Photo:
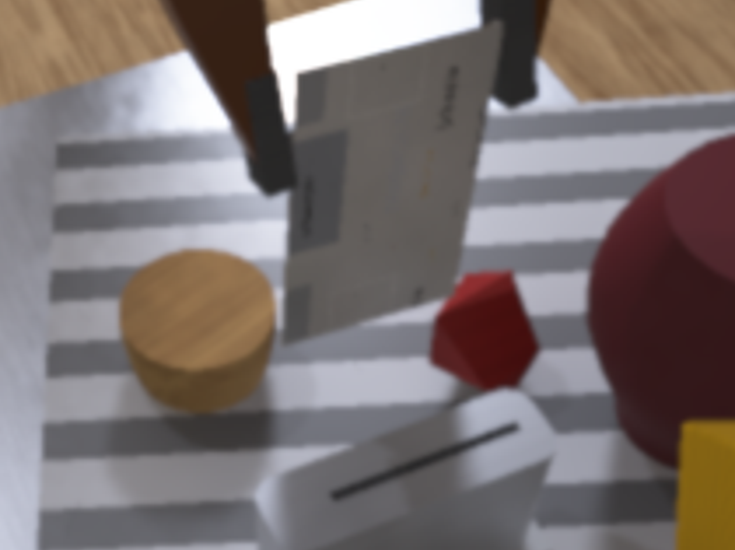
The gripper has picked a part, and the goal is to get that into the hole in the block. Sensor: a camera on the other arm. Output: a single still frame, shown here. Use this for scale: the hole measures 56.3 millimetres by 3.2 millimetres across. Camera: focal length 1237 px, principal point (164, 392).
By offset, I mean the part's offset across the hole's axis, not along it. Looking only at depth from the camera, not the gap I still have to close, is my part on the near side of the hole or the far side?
It's on the far side.

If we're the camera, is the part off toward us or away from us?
away from us

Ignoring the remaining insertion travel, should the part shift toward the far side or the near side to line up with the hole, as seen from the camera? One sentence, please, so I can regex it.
It should shift toward the near side.

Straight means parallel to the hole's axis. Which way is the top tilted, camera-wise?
Away from the camera.

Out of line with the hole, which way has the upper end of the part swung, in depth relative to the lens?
Away from the lens

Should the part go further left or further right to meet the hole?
right
